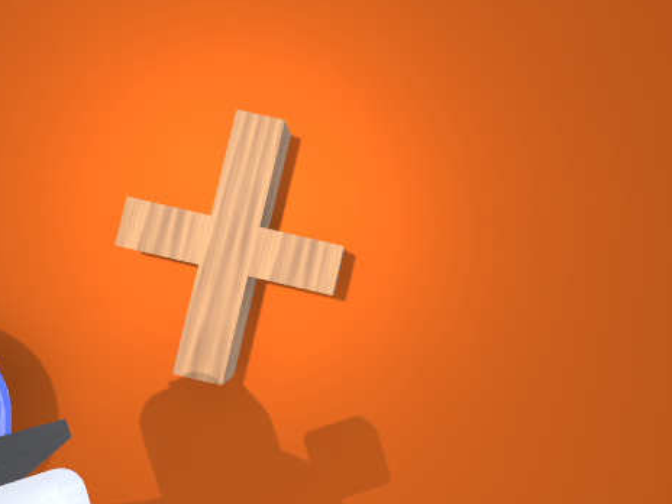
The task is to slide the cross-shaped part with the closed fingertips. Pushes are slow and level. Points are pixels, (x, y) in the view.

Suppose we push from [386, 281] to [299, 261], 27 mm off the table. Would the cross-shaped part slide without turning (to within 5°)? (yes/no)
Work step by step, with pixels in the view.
In the view, it goes mostly left.
The center of mass is at [235, 247]. Projected to the push's height, it's at [231, 246].
The push's line passes through the center of mass.
Pushing left, through the center of mass, slides it with almost no turn.
Answer: yes
